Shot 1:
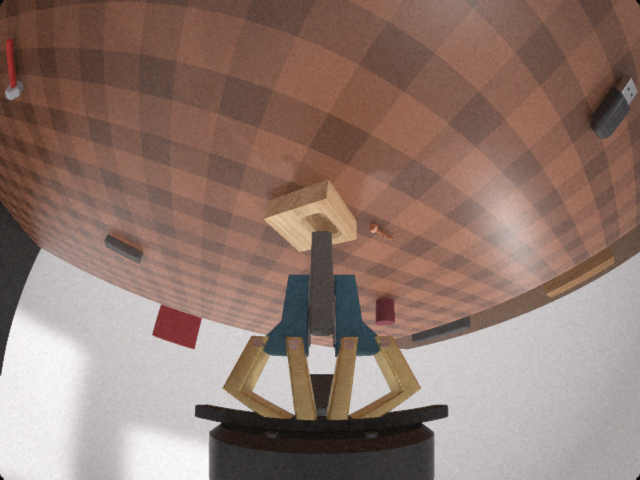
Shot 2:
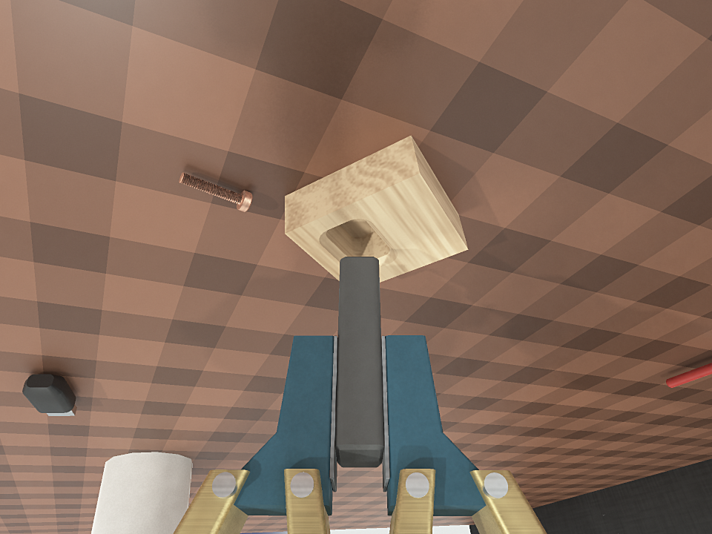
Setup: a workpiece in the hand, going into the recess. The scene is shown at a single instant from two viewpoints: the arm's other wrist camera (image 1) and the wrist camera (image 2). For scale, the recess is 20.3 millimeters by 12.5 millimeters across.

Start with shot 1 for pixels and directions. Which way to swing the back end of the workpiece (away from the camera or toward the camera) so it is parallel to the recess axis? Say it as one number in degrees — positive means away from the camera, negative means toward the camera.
1
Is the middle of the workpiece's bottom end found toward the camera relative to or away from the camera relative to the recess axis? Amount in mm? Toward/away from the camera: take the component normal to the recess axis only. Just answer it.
toward, 0.5 mm
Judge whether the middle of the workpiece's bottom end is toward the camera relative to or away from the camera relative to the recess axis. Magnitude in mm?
toward, 0.5 mm
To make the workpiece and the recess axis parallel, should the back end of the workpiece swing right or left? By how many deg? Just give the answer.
left, 5 deg
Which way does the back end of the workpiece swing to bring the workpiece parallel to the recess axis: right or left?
left
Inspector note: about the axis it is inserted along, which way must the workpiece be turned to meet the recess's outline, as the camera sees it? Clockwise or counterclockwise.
counterclockwise
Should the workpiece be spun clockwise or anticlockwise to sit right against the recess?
anticlockwise
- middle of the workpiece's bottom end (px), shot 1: (321,240)
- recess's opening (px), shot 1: (321,227)
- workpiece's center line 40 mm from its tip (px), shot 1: (321,312)
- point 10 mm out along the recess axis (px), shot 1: (319,242)
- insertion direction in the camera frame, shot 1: [0.09, -0.83, 0.55]
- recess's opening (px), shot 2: (359,248)
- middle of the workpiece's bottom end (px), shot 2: (359,273)
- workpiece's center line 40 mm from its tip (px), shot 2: (359,417)
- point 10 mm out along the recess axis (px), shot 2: (362,276)
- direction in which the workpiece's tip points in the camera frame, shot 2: [0.00, -0.82, 0.57]
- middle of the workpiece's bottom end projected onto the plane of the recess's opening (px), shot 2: (356,249)
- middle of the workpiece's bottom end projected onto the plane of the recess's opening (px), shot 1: (323,227)
